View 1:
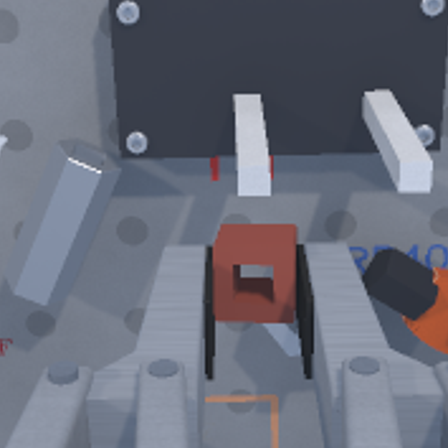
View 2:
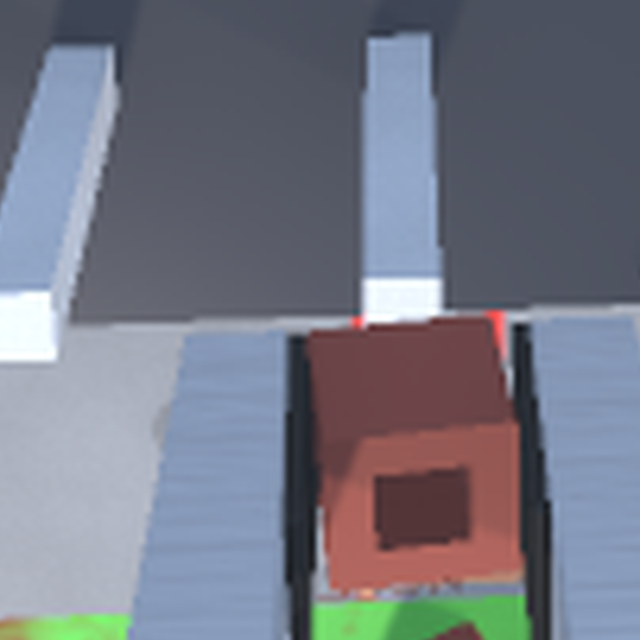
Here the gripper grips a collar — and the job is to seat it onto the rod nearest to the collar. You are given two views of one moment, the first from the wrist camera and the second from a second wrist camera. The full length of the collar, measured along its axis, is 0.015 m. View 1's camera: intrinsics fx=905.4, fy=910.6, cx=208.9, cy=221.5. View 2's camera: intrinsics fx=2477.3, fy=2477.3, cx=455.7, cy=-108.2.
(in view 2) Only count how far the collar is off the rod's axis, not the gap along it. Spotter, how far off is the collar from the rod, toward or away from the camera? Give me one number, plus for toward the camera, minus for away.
+7.4 mm
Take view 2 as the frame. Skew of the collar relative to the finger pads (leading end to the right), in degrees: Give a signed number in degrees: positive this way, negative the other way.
-6
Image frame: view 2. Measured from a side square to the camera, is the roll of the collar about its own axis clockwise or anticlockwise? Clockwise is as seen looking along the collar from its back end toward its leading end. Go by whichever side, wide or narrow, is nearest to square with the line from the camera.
Clockwise
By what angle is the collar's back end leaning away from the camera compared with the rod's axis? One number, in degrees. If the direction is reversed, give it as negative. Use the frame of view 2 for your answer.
8
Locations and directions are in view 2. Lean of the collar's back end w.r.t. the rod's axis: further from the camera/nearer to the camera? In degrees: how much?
8° further
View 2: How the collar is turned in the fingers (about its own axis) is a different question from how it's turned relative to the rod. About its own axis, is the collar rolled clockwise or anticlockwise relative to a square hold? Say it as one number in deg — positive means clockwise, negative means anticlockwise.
0
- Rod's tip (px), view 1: (254, 181)
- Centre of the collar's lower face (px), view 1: (259, 260)
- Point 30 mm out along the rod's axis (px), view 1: (259, 235)
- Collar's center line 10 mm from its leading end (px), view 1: (255, 276)
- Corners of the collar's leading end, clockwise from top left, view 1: (220, 223), (297, 223), (297, 296), (222, 294)
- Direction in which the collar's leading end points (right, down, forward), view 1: [0.13, -0.29, 0.95]
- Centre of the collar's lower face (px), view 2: (401, 393)
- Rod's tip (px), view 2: (402, 312)
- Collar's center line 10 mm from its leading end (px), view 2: (415, 470)
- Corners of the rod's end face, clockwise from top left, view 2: (362, 280), (440, 277), (442, 344), (365, 347)
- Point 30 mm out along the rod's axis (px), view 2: (405, 488)
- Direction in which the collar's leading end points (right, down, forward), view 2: [-0.14, -0.46, 0.87]
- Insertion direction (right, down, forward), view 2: [-0.03, -0.35, 0.94]
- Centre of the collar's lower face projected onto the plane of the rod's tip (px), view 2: (399, 246)
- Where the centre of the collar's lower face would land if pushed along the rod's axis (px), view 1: (254, 209)
